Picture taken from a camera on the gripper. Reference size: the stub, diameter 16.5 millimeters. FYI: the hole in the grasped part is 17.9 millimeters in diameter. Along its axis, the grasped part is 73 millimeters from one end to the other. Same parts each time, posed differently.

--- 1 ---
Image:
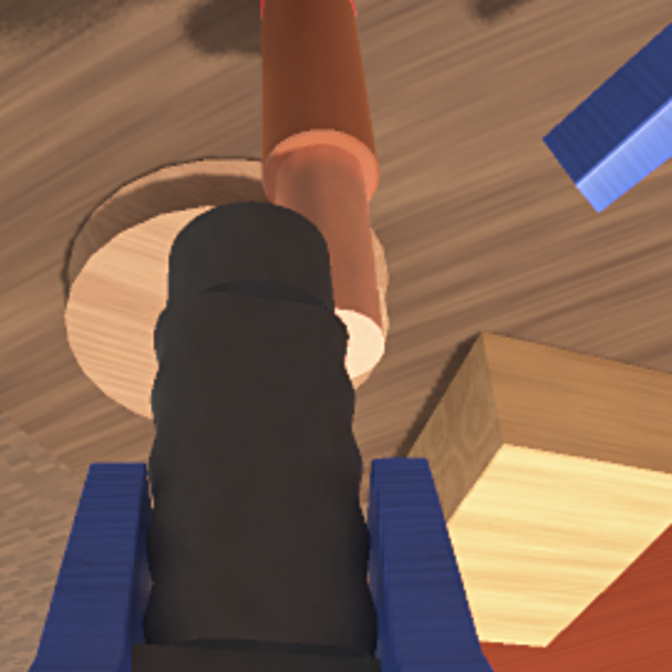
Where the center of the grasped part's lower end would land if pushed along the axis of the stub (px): (249, 235)
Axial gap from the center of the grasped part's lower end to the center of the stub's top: 5.4 mm

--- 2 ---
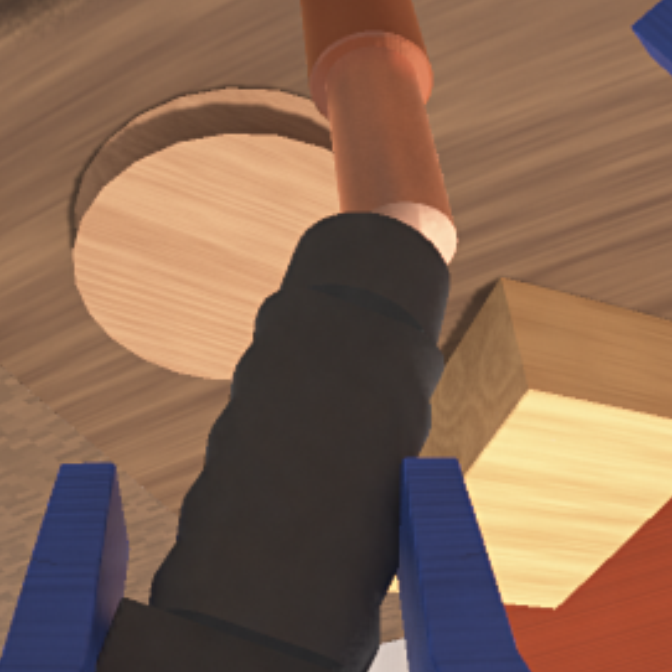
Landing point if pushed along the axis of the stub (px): (365, 228)
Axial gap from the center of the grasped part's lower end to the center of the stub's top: 9.4 mm

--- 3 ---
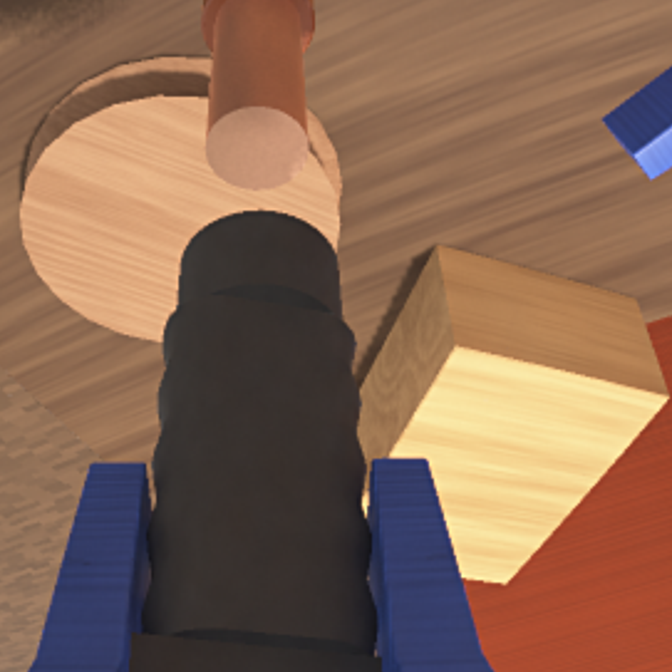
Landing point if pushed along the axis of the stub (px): (259, 149)
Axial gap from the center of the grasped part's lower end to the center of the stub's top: 29.7 mm
